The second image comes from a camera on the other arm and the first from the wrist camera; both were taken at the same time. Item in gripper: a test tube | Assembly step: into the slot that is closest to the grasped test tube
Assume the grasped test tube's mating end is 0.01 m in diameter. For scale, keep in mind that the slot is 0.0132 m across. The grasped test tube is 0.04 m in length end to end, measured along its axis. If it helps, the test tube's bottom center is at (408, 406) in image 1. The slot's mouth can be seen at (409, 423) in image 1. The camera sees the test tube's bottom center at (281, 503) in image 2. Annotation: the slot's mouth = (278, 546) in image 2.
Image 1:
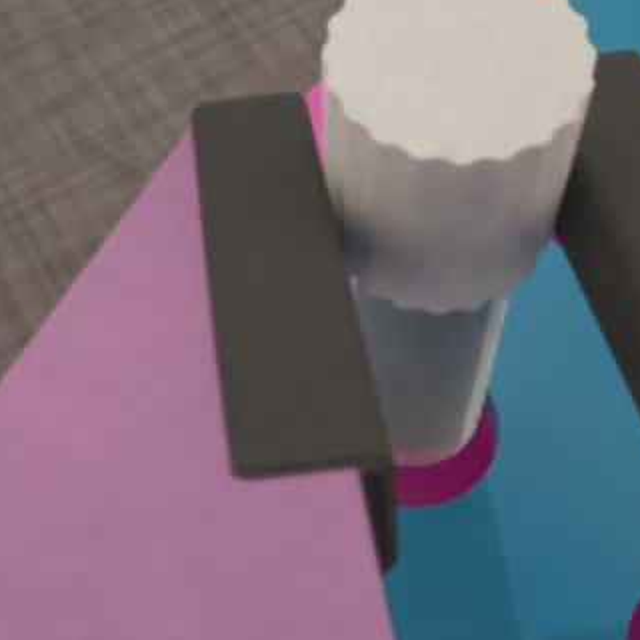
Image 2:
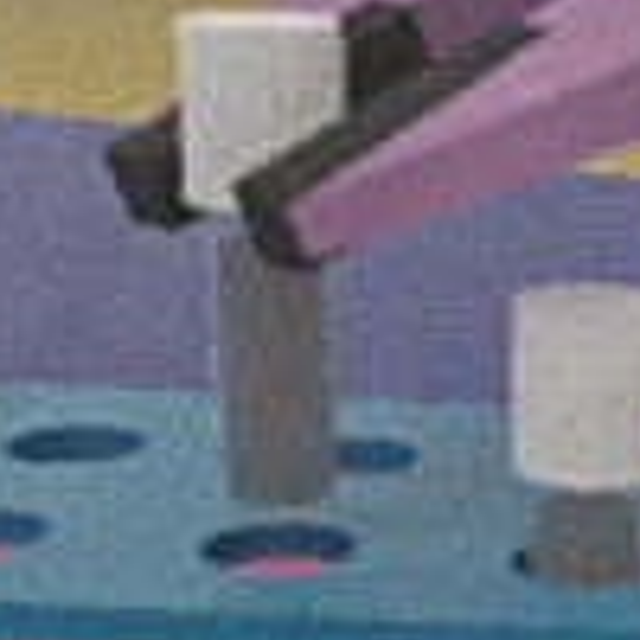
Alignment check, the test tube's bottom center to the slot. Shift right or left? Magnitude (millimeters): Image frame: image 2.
0 mm
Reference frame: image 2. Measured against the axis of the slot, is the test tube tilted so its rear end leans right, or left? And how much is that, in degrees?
0°
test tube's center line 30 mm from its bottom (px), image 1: (441, 171)
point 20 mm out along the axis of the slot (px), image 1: (427, 293)
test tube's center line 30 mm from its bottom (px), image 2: (264, 145)
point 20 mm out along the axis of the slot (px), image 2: (267, 315)
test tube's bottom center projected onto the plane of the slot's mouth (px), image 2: (283, 547)
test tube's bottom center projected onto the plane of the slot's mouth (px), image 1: (405, 427)
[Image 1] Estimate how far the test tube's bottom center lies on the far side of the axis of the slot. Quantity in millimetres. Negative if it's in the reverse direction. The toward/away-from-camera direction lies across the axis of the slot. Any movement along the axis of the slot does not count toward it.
0
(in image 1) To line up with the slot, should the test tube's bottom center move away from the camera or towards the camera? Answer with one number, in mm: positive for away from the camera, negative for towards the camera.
0
